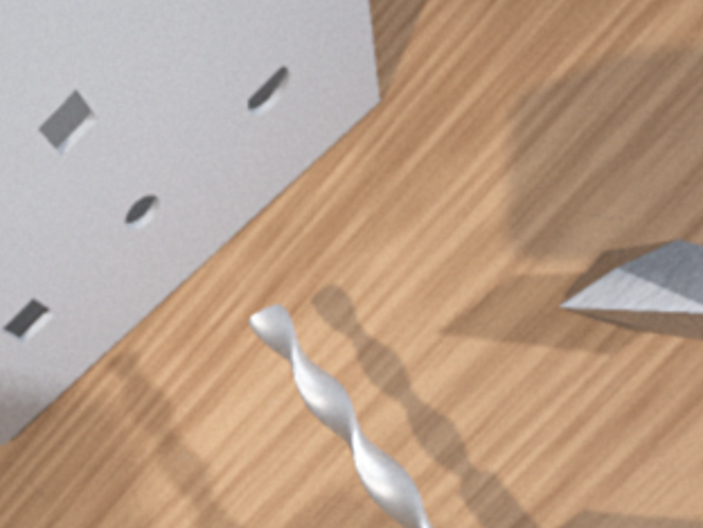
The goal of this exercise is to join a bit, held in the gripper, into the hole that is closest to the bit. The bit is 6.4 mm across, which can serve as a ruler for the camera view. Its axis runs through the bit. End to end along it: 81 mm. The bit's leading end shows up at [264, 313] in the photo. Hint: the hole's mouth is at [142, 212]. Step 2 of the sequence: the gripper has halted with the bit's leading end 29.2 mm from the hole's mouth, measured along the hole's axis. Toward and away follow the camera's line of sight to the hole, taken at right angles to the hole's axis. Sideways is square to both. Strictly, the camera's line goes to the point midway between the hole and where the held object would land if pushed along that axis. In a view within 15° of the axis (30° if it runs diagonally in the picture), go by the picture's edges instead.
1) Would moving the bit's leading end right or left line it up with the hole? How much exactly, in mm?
2.9 mm left

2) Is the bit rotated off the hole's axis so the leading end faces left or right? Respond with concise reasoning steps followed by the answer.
Leading end at [264, 313]
30 mm back along its center line: [373, 464]
If it were straight, that would be at [397, 448]
The difference has a component of 28.3 px left
At about 6.97 px/mm, that's 28.3 / 6.97 = 4.1 mm
Its rear end leans asin(4.1 / 30) = 8° that way, so its leading end points right
=> right

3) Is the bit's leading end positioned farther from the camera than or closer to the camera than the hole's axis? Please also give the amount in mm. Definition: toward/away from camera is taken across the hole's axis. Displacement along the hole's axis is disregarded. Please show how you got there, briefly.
Leading end at [264, 313], hole at [142, 212]
Gap along the axis ≈ 29.2 mm
Pushed straight in, it lands at [163, 210]
Its miss has a component of 13.8 px farther from the camera
Scale that way ≈ 2.96 px/mm
Offset = 13.8 / 2.96 = 4.7 mm
=> 4.7 mm farther

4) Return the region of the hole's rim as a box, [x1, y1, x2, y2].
[125, 194, 159, 229]

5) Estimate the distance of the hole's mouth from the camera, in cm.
13.0 cm

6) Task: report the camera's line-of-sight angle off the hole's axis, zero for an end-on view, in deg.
56

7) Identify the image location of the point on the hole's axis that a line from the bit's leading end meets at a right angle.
[243, 317]
